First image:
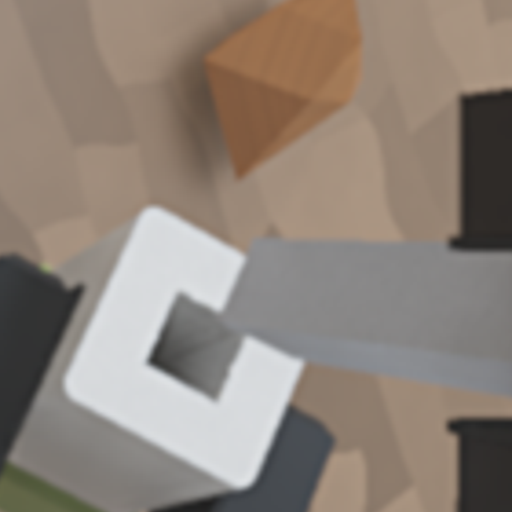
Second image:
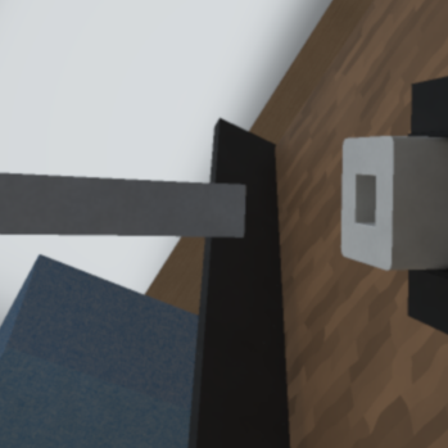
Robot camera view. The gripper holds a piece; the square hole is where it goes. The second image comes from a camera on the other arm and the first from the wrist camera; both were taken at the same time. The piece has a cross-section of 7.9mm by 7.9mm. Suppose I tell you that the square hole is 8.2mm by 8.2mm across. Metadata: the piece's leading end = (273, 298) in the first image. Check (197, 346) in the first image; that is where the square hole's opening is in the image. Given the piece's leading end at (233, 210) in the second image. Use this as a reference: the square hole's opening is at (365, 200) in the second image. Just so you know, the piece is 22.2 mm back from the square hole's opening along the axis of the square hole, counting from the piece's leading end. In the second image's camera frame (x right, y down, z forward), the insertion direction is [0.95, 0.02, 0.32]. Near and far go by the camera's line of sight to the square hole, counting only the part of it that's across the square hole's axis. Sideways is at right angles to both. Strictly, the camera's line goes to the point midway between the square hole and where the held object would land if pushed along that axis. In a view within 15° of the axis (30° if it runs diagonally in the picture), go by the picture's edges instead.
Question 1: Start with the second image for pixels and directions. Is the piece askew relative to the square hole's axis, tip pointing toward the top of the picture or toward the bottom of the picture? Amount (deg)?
2° down

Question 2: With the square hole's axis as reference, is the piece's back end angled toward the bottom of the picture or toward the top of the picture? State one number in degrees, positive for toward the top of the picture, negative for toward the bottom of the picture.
2

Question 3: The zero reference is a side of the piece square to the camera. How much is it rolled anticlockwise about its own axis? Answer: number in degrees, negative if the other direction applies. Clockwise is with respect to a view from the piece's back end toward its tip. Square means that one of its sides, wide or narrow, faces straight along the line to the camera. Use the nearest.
0

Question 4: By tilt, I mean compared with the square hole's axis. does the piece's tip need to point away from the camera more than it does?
no

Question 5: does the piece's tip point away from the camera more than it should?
yes
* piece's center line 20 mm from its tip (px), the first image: (360, 307)
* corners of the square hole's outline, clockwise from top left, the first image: (177, 289), (249, 329), (217, 403), (144, 363)
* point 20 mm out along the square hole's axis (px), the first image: (279, 310)
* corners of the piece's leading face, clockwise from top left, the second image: (223, 185), (246, 184), (244, 237), (222, 235)
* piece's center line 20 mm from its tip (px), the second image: (107, 206)
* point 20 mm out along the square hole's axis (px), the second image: (247, 199)
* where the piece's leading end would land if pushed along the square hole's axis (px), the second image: (365, 210)
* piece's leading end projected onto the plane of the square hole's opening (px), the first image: (182, 339)

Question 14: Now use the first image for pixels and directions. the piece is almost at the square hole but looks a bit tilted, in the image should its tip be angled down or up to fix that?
its tip should be angled down.

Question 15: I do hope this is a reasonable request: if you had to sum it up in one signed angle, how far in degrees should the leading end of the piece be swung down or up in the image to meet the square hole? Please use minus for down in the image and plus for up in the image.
-10°
